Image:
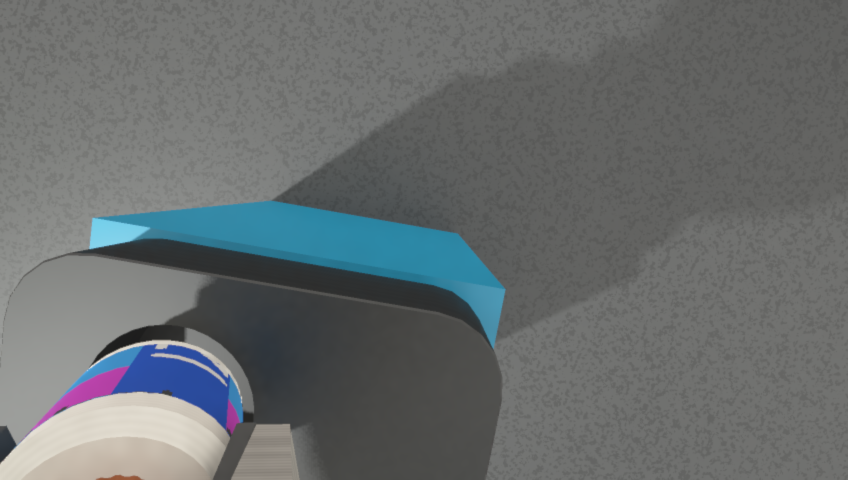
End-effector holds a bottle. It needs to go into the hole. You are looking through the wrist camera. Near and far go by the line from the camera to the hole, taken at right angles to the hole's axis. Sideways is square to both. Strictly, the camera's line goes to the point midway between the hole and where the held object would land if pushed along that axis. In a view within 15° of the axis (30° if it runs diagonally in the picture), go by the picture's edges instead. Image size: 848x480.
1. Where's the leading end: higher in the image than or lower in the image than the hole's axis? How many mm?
higher, 0.3 mm
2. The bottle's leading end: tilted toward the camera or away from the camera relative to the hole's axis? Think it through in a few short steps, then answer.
Leading end at (158, 413)
10 mm back along its center line: (145, 447)
If it were straight, that would be at (114, 452)
The difference has a component of 21.5 px toward the camera
At about 7.84 px/mm, that's 21.5 / 7.84 = 2.7 mm
Its back end leans asin(2.7 / 10) = 16° that way, so its leading end points away from the camera
So: away
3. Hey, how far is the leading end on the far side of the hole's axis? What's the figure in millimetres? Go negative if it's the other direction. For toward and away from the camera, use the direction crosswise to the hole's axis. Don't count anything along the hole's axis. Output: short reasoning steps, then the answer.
Leading end at (158, 413), hole at (167, 408)
Gap along the axis ≈ 3.2 mm
Pushed straight in, it lands at (170, 402)
Its miss has a component of 5.7 px toward the camera
Scale that way ≈ 6.46 px/mm
Offset = 5.7 / 6.46 = 0.9 mm
So: -0.9
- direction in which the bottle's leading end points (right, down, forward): [-0.35, -0.08, 0.93]
